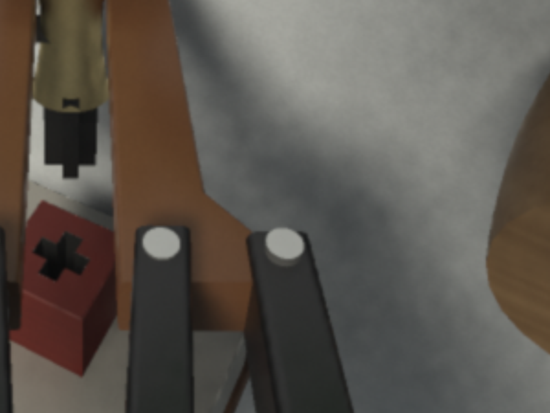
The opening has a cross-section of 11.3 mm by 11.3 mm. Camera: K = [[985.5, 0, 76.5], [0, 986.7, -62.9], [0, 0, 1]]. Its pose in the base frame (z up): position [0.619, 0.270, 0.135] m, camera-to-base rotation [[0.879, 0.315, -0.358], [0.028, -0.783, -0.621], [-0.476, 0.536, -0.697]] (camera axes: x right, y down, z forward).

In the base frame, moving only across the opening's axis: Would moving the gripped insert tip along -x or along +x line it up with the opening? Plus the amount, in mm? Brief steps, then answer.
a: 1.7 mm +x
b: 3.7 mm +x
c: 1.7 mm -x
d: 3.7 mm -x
Move right ≈ -2.3 mm, along [0.87, 0.03, -0.50]
Move farther from the camera ≈ -7.5 mm, along [-0.50, -0.02, -0.87]
x: -2.3 × 0.87 + -7.5 × -0.5 = 1.7 mm
Answer: a
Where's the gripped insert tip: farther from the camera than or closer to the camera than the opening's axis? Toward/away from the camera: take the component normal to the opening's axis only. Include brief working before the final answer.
Leading end at x=70, y=159, opening at x=60, y=255
Gap along the axis ≈ 21.0 mm
Pushed straight in, it lands at x=71, y=225
Its miss has a component of 30.6 px farther from the camera
Scale that way ≈ 4.07 px/mm
Offset = 30.6 / 4.07 = 7.5 mm
Answer: Farther
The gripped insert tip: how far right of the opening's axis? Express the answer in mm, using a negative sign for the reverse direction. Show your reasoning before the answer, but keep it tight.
Leading end at x=70, y=159, opening at x=60, y=255
Gap along the axis ≈ 21.0 mm
Pushed straight in, it lands at x=71, y=225
Its miss has a component of 10.8 px right
Scale that way ≈ 4.77 px/mm
Offset = 10.8 / 4.77 = 2.3 mm
Answer: 2.3
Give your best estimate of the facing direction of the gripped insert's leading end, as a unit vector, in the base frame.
[0.05, -1.00, 0.05]
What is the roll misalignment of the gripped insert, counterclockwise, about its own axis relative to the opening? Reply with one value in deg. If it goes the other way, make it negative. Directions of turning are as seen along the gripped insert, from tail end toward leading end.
28
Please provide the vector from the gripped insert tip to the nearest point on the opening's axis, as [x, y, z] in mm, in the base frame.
[1.8, 0.1, 7.7]
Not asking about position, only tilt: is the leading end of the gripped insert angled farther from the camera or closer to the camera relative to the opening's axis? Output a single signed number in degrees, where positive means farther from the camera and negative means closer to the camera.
-3
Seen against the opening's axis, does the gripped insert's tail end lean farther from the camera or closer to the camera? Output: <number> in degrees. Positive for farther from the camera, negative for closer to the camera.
3
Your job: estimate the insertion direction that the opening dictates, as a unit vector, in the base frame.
[0.04, -1.00, 0.00]
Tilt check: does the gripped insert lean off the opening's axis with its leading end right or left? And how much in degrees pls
Left, 1°
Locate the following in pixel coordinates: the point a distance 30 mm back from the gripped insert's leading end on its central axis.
x=71, y=45
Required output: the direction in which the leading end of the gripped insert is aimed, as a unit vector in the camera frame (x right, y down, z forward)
[-0.01, 0.82, 0.57]
